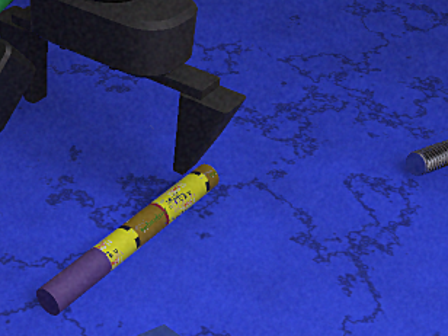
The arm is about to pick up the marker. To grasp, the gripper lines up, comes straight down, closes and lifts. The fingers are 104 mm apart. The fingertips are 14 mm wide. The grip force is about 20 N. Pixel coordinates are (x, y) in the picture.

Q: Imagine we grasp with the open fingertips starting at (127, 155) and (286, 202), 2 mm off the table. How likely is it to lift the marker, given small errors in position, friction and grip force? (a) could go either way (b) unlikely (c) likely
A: a
